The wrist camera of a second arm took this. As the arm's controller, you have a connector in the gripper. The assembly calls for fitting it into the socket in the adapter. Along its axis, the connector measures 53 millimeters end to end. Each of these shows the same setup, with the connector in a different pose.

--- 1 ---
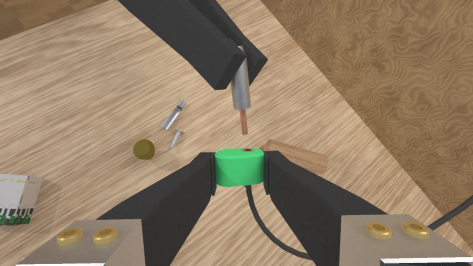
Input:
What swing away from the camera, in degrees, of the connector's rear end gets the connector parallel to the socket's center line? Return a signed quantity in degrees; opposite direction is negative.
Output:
+8.0
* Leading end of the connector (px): [245, 134]
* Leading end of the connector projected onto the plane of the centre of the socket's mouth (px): [245, 148]
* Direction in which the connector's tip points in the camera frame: [0.11, 0.94, 0.33]

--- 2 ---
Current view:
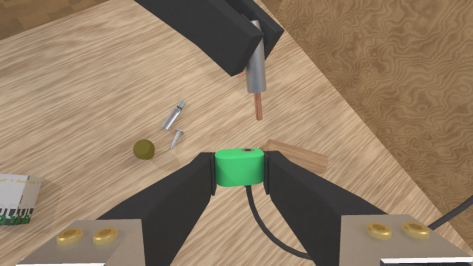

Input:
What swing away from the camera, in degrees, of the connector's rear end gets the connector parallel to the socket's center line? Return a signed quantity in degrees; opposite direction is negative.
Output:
+14.0
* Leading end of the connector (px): [259, 119]
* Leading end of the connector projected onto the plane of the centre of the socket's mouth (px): [259, 152]
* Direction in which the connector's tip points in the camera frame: [0.12, 0.90, 0.42]

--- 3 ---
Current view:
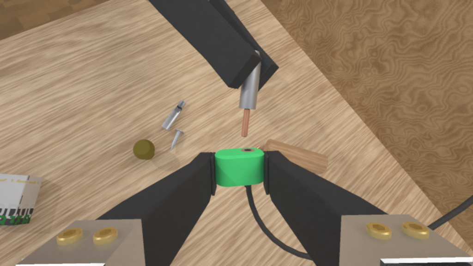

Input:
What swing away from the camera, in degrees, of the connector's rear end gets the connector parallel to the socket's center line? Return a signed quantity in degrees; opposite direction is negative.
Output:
-6.7
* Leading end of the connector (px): [244, 136]
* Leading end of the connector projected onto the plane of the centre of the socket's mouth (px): [244, 149]
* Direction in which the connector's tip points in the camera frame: [-0.11, 0.99, 0.09]

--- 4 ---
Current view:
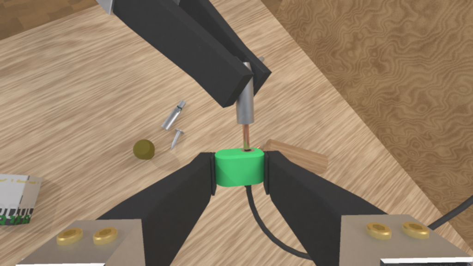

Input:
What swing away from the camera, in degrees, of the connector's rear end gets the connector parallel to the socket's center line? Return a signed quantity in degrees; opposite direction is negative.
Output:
+5.0
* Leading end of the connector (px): [246, 149]
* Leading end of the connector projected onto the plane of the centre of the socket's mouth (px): [246, 149]
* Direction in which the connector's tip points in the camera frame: [0.05, 0.96, 0.29]

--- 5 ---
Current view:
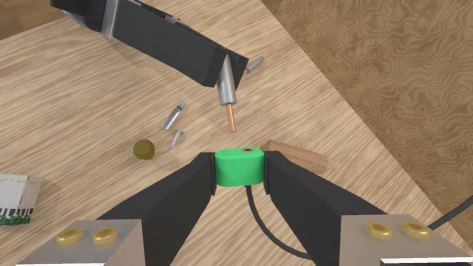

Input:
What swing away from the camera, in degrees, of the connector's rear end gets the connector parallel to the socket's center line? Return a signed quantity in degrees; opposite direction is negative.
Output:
-16.4
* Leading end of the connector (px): [233, 132]
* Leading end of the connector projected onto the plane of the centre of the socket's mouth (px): [233, 151]
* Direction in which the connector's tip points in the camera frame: [0.16, 0.98, -0.08]

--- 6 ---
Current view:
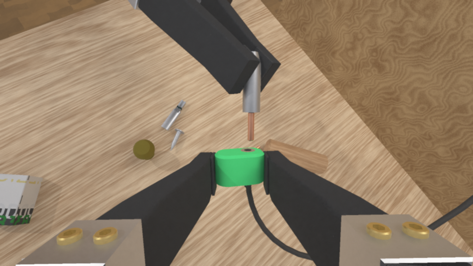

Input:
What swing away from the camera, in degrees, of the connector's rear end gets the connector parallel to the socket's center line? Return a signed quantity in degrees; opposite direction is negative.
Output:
-3.5
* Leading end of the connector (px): [250, 140]
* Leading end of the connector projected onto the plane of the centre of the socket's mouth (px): [250, 150]
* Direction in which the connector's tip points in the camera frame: [-0.01, 0.99, 0.14]

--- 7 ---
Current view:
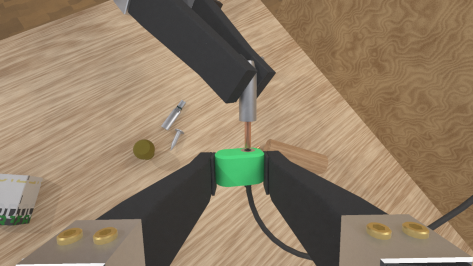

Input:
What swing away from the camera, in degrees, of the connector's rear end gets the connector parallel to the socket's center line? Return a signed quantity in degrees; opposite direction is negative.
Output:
0.0
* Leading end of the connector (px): [247, 148]
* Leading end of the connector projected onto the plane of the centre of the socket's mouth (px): [247, 150]
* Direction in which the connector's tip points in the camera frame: [0.01, 0.98, 0.20]
